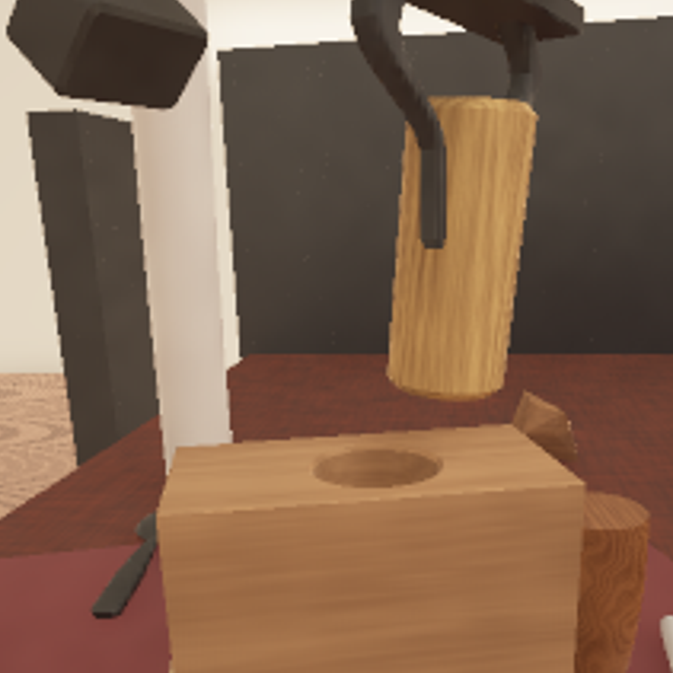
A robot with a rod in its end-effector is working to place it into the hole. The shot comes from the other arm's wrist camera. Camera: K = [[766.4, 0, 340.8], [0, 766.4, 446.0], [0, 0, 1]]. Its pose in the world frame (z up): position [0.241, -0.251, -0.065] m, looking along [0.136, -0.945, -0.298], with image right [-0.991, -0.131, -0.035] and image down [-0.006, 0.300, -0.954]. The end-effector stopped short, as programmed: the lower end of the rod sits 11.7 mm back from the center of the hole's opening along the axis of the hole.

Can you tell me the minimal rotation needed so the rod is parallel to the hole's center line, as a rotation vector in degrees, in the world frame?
[1, 5, 0]
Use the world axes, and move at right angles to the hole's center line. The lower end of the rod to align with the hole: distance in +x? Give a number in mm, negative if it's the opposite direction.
13.9
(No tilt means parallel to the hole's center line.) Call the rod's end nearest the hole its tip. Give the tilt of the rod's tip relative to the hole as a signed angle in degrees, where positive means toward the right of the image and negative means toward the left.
-5°
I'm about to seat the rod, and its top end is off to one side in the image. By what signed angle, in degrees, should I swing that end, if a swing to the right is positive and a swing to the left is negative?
-5°
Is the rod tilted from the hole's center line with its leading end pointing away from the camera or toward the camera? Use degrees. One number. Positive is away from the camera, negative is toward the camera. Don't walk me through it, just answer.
2
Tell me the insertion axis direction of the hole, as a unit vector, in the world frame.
[0.00, 0.00, -1.00]
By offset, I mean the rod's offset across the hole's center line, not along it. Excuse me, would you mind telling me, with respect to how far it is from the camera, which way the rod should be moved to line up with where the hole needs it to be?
Nearer the camera
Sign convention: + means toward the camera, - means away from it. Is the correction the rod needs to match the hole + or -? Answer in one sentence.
The correction is +.
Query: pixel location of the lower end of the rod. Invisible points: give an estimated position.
(443, 387)
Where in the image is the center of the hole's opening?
(375, 464)
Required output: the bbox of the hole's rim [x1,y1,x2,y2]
[313, 445, 438, 486]
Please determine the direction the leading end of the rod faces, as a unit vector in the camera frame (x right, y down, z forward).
[-0.05, 0.94, 0.33]
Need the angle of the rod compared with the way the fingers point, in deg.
5°
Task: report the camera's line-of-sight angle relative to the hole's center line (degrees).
71°
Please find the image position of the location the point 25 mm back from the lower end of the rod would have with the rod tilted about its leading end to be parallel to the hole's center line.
(444, 274)
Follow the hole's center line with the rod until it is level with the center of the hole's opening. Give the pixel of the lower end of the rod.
(443, 436)
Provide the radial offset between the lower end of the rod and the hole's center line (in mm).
24.5 mm
